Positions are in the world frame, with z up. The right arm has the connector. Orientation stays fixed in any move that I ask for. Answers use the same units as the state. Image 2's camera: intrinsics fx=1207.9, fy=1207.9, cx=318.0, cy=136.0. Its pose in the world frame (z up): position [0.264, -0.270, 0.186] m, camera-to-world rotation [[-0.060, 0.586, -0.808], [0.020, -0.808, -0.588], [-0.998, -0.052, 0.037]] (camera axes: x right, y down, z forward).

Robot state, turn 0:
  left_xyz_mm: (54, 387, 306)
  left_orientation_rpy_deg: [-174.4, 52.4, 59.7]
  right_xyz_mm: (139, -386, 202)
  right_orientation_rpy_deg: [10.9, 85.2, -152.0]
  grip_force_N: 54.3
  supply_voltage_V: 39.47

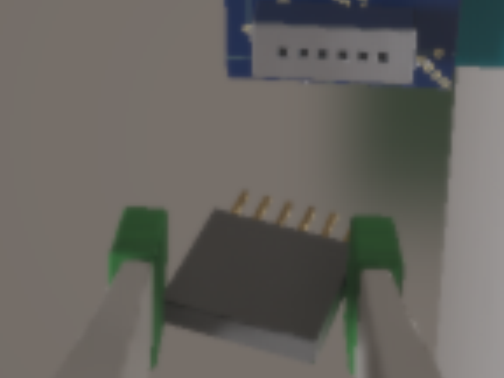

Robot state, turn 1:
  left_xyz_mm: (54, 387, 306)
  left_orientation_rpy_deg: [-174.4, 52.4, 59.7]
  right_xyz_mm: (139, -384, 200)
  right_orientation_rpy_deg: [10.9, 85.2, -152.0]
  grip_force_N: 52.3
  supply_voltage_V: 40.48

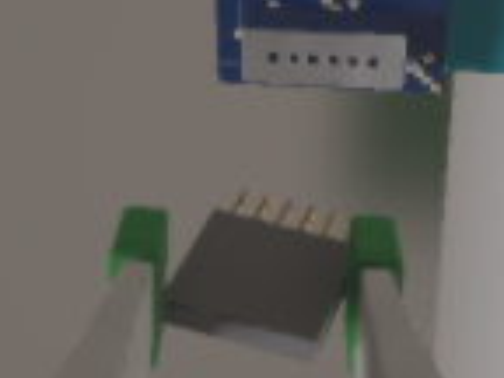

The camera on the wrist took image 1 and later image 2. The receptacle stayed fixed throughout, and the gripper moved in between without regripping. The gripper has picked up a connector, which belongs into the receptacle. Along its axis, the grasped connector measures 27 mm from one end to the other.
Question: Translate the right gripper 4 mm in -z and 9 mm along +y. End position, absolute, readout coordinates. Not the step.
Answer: (139, -375, 196)
